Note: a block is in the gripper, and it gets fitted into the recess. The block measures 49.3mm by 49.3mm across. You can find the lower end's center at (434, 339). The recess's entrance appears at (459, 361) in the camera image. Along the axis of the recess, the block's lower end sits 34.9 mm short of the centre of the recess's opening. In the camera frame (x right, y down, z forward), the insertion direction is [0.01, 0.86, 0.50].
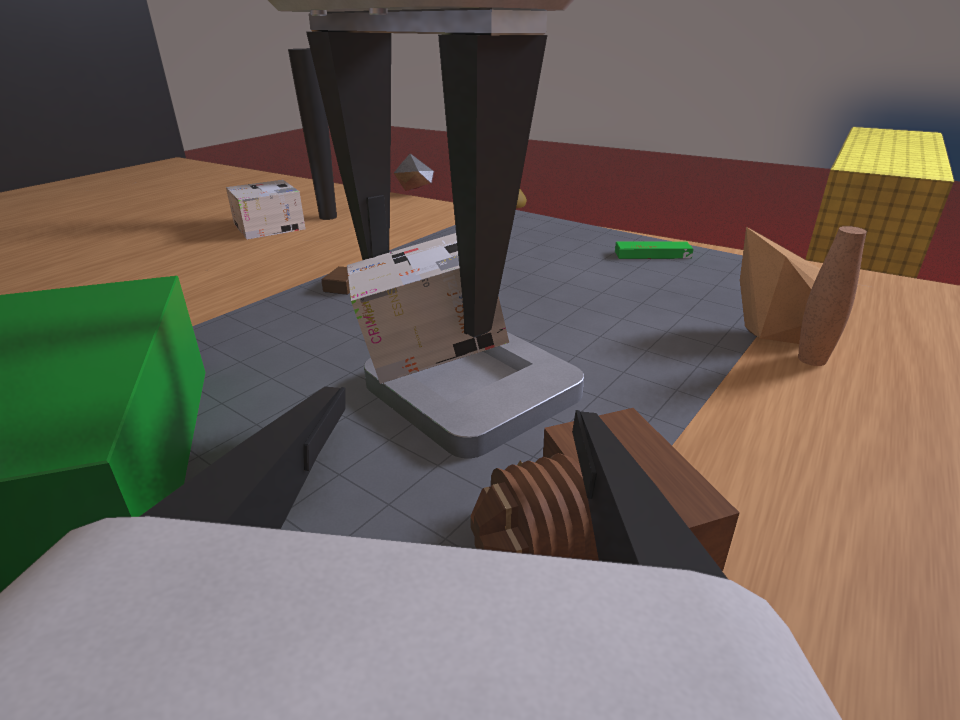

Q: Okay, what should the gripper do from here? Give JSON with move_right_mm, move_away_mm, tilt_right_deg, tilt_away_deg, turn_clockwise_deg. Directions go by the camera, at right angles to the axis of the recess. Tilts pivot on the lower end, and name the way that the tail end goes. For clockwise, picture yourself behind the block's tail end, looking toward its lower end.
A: {"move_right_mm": 10.5, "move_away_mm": 41.1, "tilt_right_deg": 12, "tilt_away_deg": -4, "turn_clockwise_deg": -27}

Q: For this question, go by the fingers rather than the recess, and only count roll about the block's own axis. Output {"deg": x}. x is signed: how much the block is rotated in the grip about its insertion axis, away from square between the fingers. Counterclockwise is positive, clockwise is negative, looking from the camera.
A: {"deg": -26}

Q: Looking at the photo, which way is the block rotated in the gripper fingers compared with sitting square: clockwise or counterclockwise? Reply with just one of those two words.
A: clockwise

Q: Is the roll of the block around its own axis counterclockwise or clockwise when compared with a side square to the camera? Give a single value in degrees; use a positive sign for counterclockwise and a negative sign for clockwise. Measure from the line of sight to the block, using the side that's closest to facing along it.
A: +3
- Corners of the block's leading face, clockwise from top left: (371, 336), (479, 302), (509, 342), (380, 384)
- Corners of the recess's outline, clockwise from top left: (387, 359), (466, 328), (533, 363), (450, 402)
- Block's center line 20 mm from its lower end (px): (421, 293)
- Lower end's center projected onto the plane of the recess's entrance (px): (438, 410)
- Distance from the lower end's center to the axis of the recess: 4.24 cm
